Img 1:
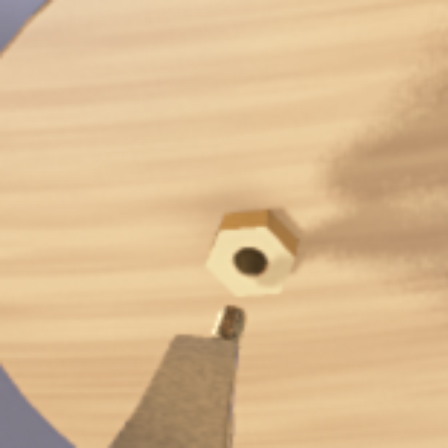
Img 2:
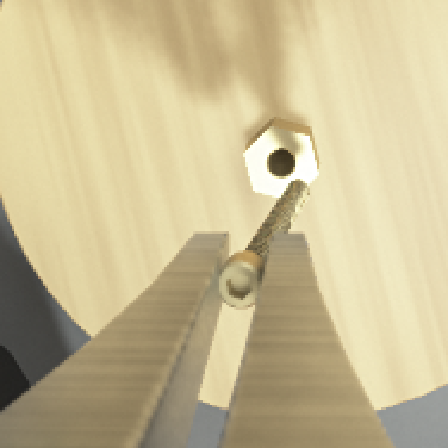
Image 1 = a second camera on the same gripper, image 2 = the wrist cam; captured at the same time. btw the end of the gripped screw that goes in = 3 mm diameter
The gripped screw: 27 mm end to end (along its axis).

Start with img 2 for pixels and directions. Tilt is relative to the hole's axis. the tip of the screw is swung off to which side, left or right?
right
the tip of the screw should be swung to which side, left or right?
left
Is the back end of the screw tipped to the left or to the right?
left
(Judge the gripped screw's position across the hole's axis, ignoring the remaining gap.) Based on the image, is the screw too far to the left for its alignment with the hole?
No
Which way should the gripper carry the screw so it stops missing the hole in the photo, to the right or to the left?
It should carry it to the left.
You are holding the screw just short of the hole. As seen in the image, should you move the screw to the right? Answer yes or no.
No
